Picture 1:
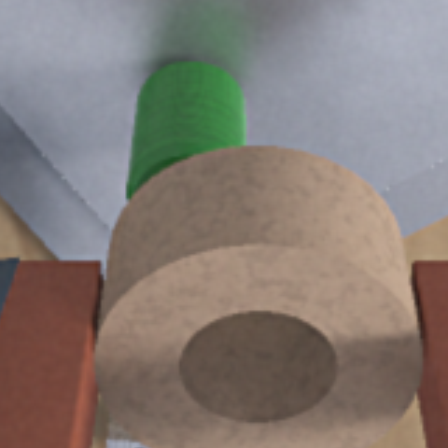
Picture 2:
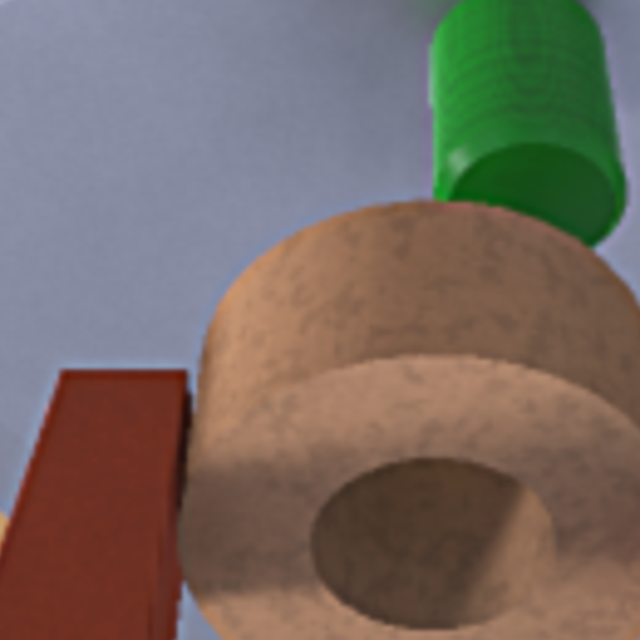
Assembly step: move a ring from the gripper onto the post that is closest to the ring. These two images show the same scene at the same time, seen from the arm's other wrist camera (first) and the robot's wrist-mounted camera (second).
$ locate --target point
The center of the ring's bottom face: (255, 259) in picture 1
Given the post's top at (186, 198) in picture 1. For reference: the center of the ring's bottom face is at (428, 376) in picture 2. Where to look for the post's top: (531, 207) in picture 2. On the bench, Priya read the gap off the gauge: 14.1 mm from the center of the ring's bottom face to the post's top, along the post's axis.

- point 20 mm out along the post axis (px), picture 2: (550, 413)
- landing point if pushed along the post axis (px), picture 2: (427, 236)
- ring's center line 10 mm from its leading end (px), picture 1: (257, 332)
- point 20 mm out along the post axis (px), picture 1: (181, 322)

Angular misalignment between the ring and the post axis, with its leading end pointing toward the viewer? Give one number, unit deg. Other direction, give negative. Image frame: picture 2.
-3

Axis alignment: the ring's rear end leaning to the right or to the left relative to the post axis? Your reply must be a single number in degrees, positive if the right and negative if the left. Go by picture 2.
1
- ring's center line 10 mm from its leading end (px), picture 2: (431, 490)

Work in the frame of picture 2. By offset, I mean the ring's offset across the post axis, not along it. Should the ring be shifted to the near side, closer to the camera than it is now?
Yes

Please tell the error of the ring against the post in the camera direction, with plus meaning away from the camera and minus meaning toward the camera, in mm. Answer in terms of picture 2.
+3 mm
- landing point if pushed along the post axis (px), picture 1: (252, 177)

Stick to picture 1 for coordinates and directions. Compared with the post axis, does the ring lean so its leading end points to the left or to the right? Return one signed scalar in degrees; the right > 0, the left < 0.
1
